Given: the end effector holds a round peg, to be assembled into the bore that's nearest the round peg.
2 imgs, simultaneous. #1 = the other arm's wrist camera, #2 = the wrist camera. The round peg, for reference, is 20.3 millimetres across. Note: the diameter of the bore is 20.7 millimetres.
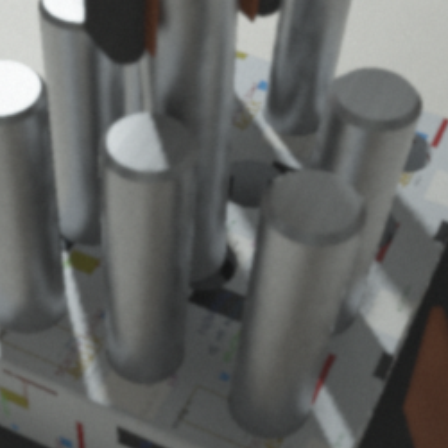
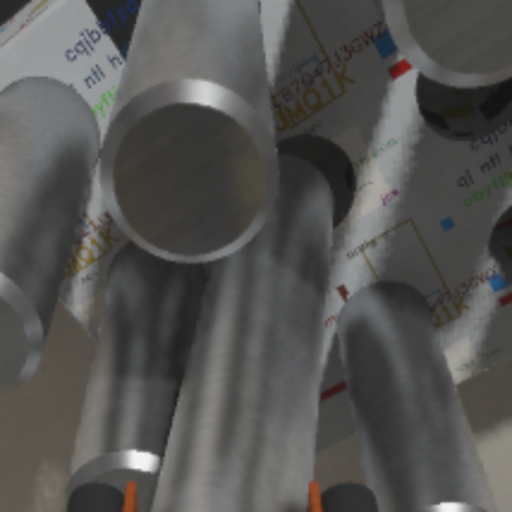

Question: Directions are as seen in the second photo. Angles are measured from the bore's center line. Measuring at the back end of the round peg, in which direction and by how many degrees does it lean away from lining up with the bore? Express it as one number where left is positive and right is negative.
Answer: +8°

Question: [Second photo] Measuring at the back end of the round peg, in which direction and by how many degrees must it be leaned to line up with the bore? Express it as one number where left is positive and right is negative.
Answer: -8°

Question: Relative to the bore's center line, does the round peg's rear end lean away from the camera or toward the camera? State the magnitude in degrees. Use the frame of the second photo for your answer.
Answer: Away, 4°

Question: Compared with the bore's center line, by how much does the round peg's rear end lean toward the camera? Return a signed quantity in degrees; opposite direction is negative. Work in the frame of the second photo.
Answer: -4

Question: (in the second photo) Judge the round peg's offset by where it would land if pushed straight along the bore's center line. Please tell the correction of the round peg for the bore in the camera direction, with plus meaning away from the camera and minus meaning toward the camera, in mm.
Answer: +1.0 mm

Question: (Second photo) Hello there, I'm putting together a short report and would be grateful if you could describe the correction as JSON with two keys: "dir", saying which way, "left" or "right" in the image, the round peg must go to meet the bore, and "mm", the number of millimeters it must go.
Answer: {"dir": "right", "mm": 4.6}

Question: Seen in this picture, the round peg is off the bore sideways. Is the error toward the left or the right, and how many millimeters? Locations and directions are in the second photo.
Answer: Toward the left, 4.6 mm
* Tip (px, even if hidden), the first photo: (188, 253)
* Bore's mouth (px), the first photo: (201, 261)
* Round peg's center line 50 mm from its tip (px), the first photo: (187, 131)
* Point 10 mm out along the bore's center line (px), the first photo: (204, 237)
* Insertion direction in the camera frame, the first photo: [-0.01, 0.56, 0.83]
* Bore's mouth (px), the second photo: (303, 190)
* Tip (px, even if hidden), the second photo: (280, 202)
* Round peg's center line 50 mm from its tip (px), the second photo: (254, 366)
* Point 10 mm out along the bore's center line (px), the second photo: (306, 211)
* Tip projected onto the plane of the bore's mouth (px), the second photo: (278, 189)
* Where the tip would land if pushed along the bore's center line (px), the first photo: (187, 267)

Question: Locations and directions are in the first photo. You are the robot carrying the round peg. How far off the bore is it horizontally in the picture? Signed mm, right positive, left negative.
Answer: -3.9 mm
